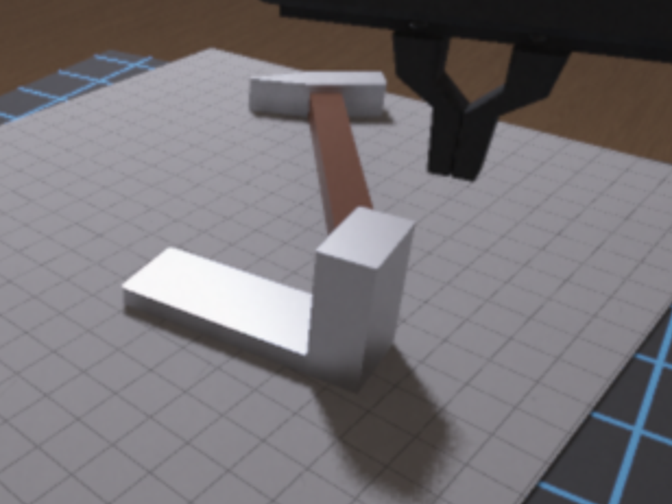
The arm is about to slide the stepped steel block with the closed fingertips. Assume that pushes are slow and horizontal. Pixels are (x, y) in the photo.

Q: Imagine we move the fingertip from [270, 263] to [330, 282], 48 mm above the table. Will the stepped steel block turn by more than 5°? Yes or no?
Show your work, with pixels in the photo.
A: In the photo, it goes mostly right.
The center of mass is at [302, 302]. Projected to the push's height, it's at [306, 252].
The push's line passes below the center of mass.
Pushing right, below the center of mass, turns it counterclockwise.
Answer: Yes
